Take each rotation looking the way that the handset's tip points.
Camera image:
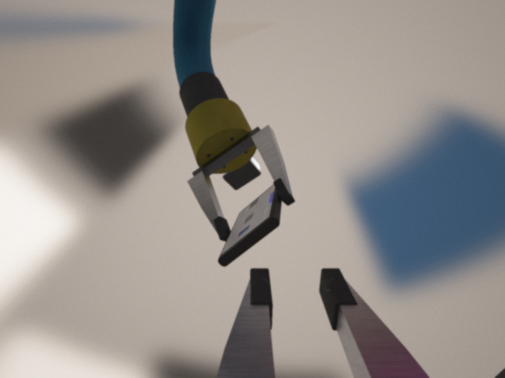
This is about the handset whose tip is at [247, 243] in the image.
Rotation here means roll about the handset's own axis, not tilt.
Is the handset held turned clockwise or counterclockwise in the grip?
clockwise
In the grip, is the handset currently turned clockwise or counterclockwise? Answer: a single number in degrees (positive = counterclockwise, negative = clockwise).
-8
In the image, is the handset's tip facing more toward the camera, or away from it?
toward
